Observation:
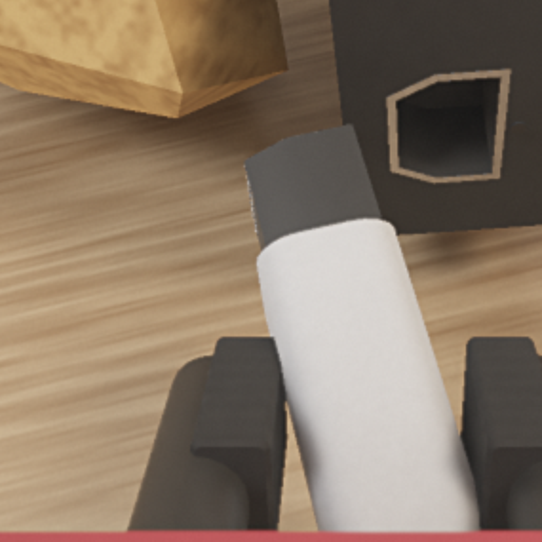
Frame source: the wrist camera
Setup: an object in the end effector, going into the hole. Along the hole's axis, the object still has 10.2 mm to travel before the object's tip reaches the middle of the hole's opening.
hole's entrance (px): (446, 131)
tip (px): (299, 177)
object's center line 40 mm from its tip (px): (389, 499)
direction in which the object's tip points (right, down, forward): [-0.26, -0.88, 0.40]
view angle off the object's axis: 59°
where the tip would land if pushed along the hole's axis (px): (298, 114)

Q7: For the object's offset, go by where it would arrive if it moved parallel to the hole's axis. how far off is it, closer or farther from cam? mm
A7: closer, 5.3 mm

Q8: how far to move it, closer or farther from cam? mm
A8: farther, 5.3 mm

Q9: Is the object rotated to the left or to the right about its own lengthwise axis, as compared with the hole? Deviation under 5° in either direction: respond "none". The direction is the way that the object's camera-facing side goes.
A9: none

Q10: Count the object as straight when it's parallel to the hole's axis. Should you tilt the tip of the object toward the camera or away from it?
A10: away

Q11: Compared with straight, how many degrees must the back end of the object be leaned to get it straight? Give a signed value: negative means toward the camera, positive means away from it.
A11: -8°

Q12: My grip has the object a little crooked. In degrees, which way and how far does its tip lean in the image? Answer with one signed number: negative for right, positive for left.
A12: 12°

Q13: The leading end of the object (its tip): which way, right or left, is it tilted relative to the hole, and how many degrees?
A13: Left, 12°

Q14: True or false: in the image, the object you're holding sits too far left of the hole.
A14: True
